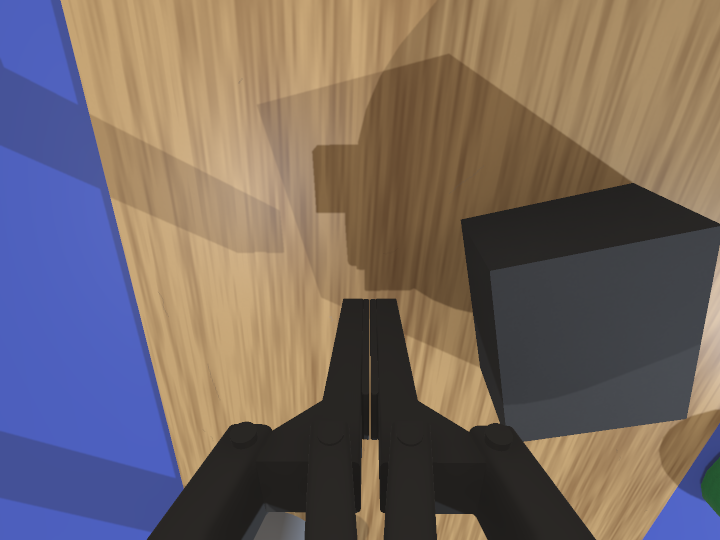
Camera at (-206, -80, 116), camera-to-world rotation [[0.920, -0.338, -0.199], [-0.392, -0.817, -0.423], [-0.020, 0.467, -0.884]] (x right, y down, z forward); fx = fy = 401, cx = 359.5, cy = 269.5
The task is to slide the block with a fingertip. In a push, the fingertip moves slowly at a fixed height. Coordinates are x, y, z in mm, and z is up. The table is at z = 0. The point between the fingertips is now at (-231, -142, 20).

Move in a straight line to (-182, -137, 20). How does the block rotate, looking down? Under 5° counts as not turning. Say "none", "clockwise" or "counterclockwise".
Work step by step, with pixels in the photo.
The push goes from (369, 319) to (537, 246).
In the photo, it goes mostly right.
The center of mass is at (569, 315). Projected to the push's height, it's at (574, 322).
The push's line passes above the center of mass.
Pushing right, above the center of mass, turns it clockwise.
Answer: clockwise
